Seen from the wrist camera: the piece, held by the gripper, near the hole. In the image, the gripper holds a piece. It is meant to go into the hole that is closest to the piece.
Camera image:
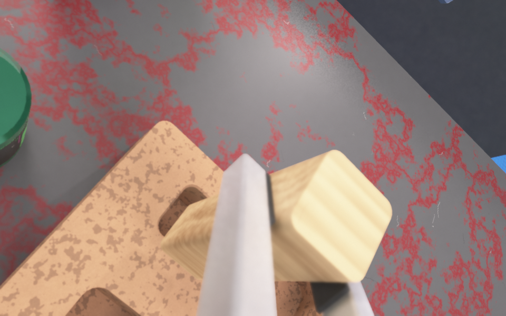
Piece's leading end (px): (196, 241)
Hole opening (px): (195, 223)
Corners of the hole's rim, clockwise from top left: (190, 181), (232, 219), (199, 266), (154, 227)
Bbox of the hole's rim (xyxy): [154, 181, 232, 266]
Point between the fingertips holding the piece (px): (287, 213)
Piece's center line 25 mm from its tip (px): (221, 236)
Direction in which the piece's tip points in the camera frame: [-0.49, 0.23, 0.84]
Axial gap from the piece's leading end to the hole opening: 18.0 mm
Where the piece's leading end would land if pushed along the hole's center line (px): (181, 243)
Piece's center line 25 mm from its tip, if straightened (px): (222, 237)
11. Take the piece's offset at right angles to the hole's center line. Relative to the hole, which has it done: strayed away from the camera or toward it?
toward
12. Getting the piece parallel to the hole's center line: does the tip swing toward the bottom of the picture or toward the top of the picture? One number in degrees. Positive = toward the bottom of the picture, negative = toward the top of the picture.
-1
